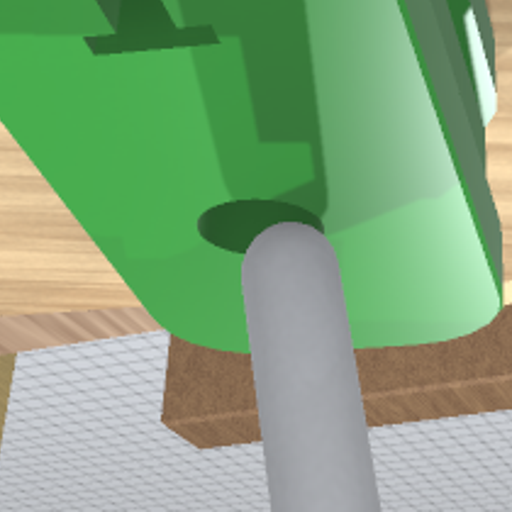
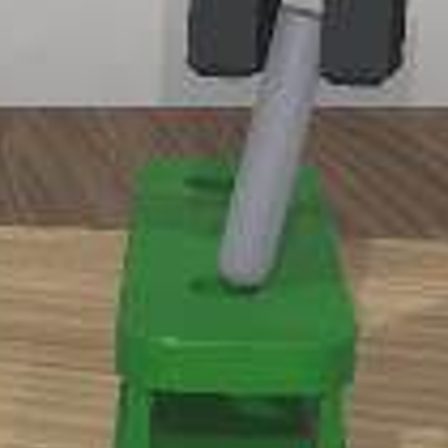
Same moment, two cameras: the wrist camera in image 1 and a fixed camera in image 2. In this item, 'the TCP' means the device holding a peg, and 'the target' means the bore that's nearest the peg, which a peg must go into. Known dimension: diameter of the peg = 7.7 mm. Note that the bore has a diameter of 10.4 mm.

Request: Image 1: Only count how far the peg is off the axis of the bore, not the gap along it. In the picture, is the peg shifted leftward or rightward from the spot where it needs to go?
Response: It's shifted rightward.

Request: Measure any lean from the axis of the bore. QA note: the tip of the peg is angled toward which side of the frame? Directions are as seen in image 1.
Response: Left

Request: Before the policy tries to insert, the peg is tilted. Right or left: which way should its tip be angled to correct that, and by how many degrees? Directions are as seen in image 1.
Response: Right, 11 degrees

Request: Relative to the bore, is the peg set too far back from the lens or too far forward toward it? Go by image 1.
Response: Too far forward toward the lens, 1 mm.

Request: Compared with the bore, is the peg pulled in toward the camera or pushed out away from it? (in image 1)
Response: Pulled in

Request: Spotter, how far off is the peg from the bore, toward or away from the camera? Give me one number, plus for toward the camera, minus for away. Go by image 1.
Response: +1 mm
